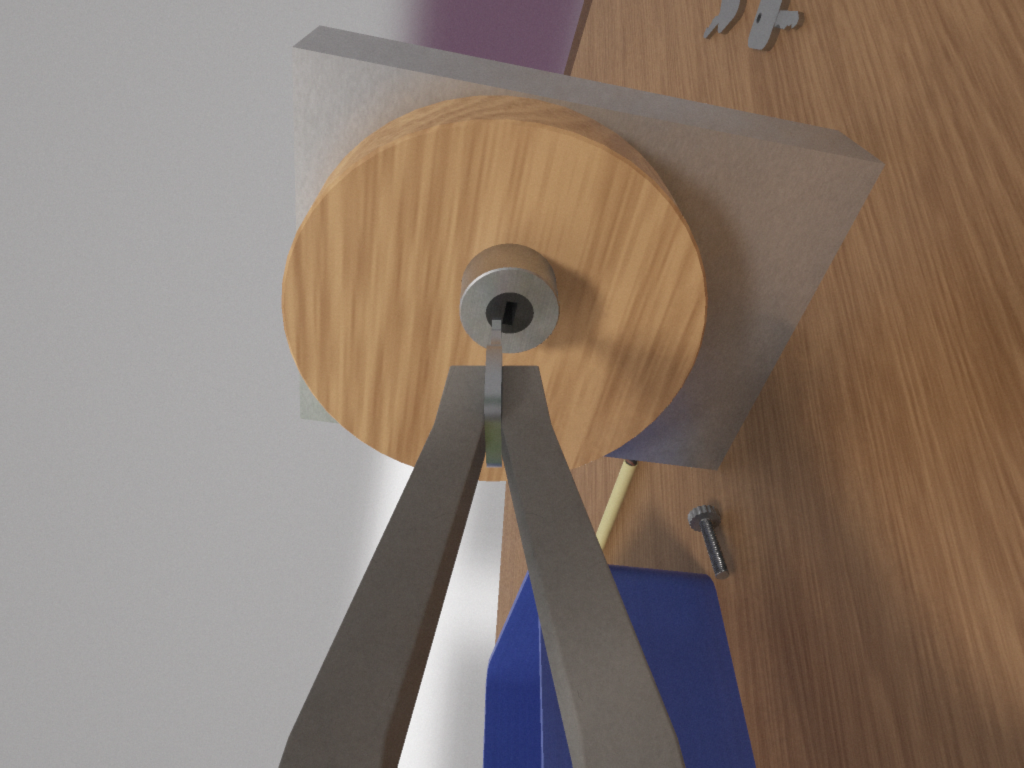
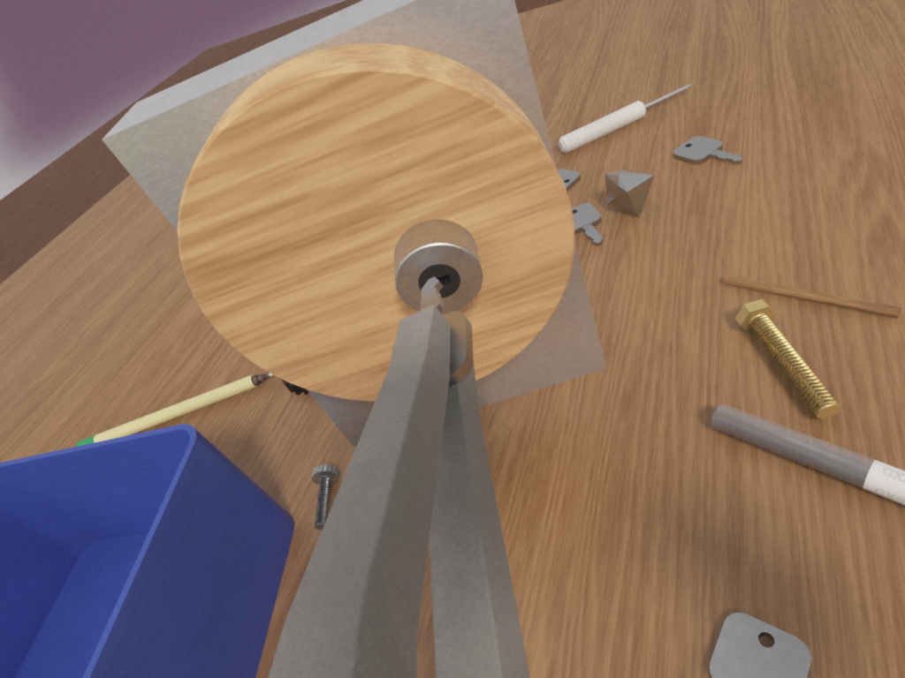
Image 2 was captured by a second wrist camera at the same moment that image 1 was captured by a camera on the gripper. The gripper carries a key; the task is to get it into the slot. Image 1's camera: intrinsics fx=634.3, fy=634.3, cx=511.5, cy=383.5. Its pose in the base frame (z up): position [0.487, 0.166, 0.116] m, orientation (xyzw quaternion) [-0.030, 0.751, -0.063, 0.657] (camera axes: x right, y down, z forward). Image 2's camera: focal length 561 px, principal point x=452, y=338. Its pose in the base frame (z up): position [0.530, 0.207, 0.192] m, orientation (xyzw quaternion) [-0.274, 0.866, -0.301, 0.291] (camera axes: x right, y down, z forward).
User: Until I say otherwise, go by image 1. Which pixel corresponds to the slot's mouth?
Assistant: x=509, y=313

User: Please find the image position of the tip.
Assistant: x=496, y=320

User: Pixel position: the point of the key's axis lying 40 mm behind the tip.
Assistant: x=493, y=440

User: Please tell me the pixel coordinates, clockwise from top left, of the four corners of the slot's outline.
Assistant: x=506, y=301, x=517, y=302, x=512, y=325, x=501, y=323

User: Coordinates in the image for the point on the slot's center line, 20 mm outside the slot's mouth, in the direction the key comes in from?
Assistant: x=511, y=359

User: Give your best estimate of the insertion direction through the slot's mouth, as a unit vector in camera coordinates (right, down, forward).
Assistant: [-0.02, -0.62, 0.79]

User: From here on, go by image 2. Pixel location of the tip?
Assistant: x=433, y=280

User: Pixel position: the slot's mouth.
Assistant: x=439, y=281

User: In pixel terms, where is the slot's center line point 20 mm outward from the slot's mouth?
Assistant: x=445, y=325

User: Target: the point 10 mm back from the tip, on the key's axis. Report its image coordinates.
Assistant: x=432, y=303

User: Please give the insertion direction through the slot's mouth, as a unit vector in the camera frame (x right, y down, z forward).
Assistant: [-0.09, -0.66, 0.74]

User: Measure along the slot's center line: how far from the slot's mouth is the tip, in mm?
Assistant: 3.1 mm

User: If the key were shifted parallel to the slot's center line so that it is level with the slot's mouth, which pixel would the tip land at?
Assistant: x=432, y=274

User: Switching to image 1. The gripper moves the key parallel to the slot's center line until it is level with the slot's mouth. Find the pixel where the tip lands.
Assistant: x=496, y=314

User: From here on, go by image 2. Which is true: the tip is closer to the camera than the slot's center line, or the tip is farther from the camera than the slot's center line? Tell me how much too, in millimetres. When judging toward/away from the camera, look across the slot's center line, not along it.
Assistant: closer, 2.9 mm

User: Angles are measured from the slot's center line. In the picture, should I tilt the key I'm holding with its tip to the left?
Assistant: Yes

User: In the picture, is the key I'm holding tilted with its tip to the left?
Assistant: No

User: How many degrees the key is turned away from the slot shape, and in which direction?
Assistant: 11° counterclockwise

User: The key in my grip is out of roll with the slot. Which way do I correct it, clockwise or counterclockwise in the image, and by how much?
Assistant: Clockwise, by 11°.
